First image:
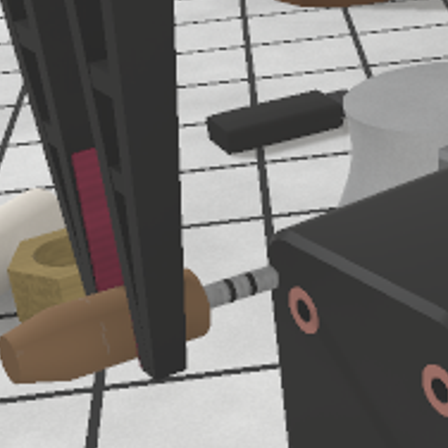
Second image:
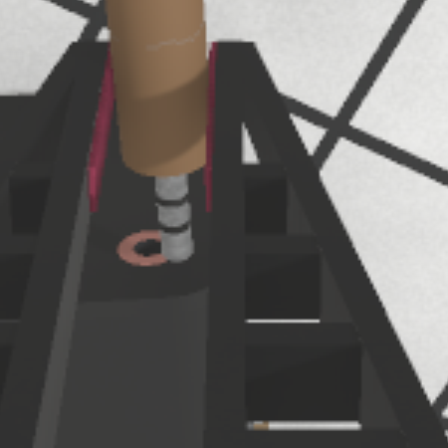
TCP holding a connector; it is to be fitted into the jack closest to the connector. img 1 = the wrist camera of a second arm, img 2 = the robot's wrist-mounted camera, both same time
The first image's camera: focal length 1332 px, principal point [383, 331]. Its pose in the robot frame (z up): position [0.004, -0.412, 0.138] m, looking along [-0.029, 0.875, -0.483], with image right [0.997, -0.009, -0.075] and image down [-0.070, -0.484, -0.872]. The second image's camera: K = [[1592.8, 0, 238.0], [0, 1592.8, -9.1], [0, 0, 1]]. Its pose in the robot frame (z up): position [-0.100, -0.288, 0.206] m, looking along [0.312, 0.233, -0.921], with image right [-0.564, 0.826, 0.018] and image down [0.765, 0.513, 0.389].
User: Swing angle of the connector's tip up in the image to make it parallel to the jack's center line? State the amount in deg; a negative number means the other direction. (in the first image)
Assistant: 3.4
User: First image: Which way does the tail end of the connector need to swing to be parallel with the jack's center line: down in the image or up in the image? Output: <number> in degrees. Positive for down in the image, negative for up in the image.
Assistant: 3.4
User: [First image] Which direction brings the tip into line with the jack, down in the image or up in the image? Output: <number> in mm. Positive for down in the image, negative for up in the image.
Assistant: 6.4
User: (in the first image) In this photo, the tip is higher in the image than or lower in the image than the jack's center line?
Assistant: Higher
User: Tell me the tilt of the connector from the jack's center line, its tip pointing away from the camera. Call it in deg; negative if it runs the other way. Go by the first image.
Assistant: 2.3
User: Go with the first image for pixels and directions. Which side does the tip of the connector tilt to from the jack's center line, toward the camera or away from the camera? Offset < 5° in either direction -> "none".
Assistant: none
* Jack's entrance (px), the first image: [303, 310]
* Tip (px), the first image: [274, 276]
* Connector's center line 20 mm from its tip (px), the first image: [154, 313]
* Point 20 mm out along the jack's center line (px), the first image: [187, 359]
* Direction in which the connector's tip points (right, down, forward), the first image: [0.79, -0.29, 0.54]
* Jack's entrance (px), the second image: [149, 247]
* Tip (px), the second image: [177, 255]
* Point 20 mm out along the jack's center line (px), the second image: [136, 94]
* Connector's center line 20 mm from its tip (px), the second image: [164, 104]
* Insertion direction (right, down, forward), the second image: [0.05, 0.92, 0.39]
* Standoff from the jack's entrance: 2.1 mm
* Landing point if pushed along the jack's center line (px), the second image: [178, 271]
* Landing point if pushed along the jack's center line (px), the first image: [286, 271]
